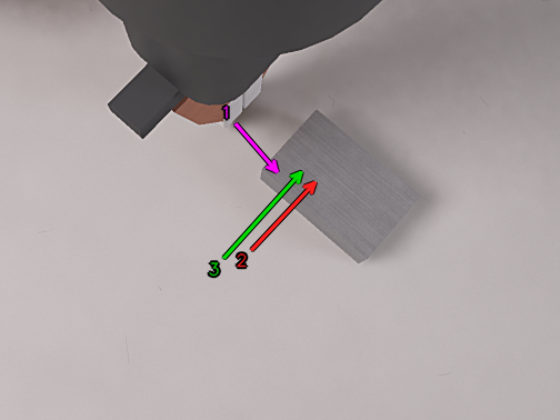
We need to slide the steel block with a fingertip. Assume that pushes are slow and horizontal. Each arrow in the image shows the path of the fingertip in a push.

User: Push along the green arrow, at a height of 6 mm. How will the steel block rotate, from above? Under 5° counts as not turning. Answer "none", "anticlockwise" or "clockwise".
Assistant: clockwise
